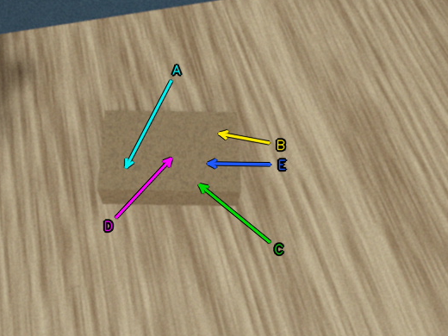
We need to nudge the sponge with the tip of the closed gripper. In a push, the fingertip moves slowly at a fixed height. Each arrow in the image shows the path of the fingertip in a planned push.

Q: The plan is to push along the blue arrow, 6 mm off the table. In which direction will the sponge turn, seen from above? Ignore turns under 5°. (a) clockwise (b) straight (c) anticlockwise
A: b
